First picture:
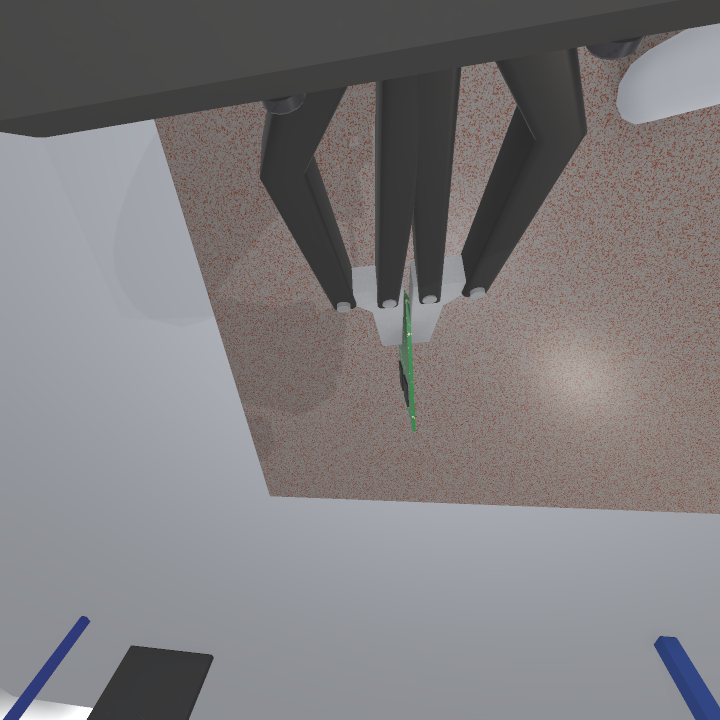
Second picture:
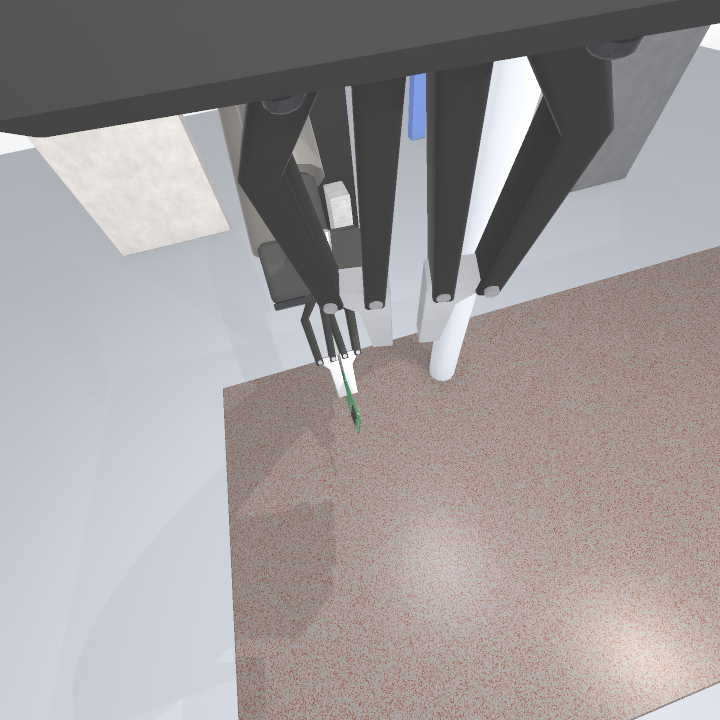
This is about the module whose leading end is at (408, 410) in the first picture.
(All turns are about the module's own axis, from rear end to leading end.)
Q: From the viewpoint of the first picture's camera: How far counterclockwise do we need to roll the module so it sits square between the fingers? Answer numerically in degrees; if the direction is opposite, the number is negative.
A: -5
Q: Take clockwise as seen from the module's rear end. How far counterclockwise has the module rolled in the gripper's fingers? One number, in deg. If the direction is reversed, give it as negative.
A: 5
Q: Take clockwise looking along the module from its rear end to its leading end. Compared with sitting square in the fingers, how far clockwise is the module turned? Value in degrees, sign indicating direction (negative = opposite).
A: -5
